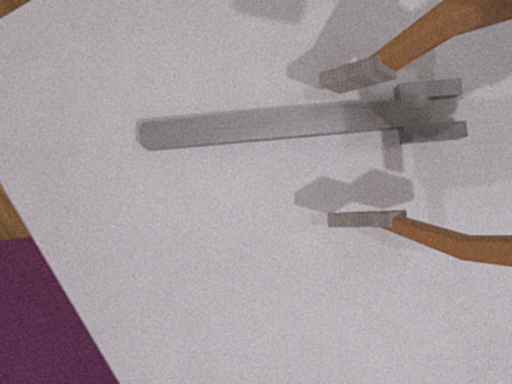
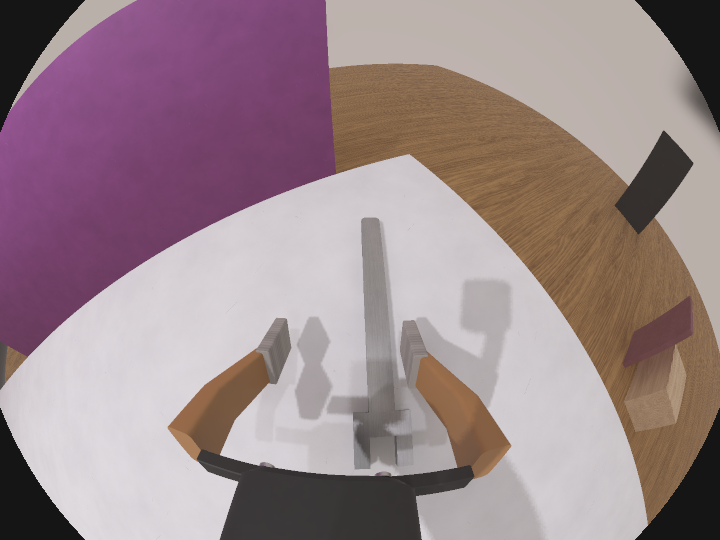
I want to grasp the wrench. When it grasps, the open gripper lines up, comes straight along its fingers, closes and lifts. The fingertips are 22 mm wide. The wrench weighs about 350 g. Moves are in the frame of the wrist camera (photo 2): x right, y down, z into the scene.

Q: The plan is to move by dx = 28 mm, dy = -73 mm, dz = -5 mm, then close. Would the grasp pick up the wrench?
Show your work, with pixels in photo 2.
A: Open fingertips: (328, 222) and (444, 225)
Their height above the table: 69 mm
Way in: clear.
Between the pads: nothing. They close 66 mm to the side of it.
Answer: No.
